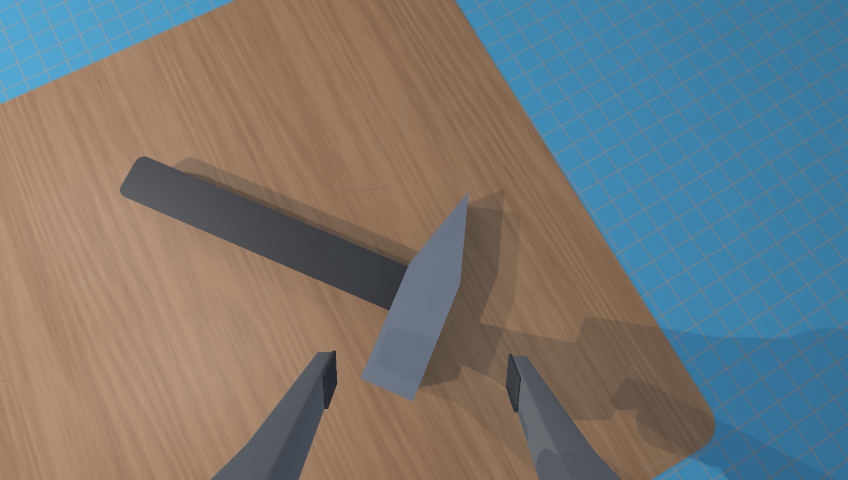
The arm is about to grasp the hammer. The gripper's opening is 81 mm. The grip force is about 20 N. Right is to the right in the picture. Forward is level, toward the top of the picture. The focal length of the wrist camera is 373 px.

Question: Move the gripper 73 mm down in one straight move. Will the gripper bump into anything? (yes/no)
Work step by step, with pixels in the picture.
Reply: Path of the gripper's tip: (421, 368) to (422, 350)
Height above the table: 61 mm to -11 mm
After 58 mm, a finger hits the table at (487, 366).
Answer: yes

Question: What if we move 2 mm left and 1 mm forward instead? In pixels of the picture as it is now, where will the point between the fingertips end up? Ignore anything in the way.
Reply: (417, 367)

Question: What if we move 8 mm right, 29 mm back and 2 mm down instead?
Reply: (439, 433)

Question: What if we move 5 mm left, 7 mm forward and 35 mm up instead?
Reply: (409, 366)
